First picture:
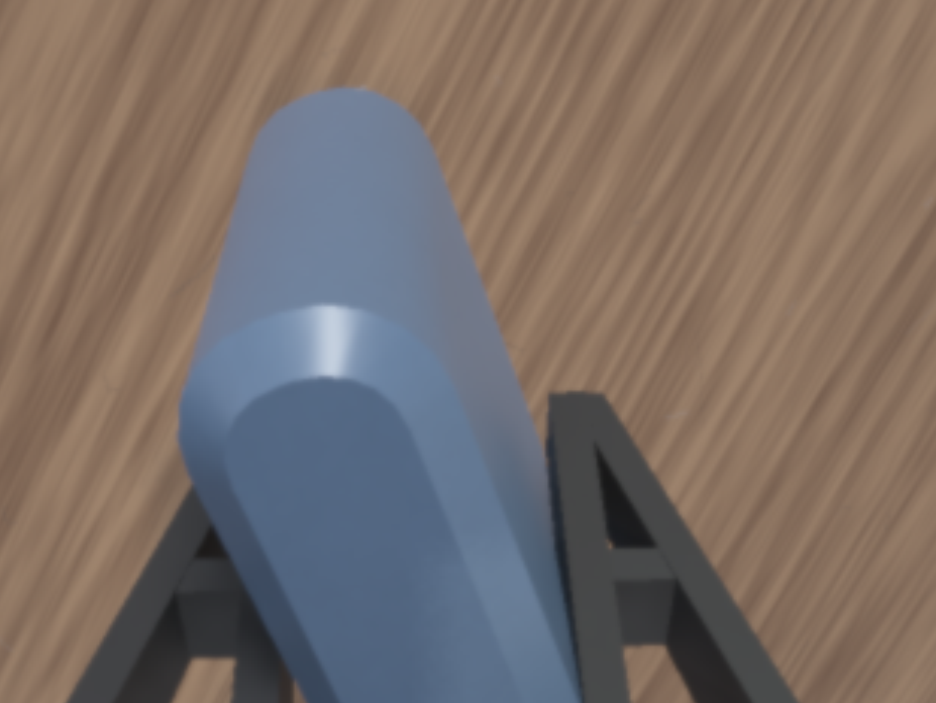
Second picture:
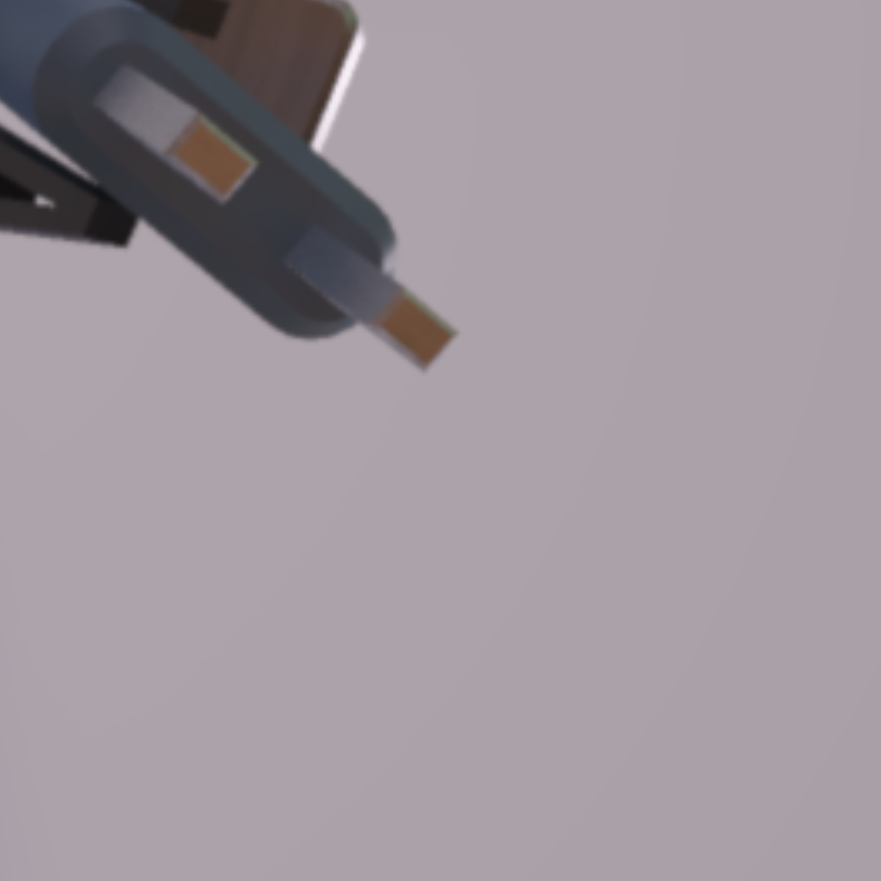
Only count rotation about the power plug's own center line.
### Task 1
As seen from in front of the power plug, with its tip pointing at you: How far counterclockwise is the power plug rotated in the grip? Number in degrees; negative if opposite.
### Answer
-18.9
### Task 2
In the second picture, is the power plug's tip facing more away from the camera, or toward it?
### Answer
Toward
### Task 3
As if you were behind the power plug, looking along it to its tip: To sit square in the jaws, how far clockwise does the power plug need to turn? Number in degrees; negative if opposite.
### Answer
+18.9
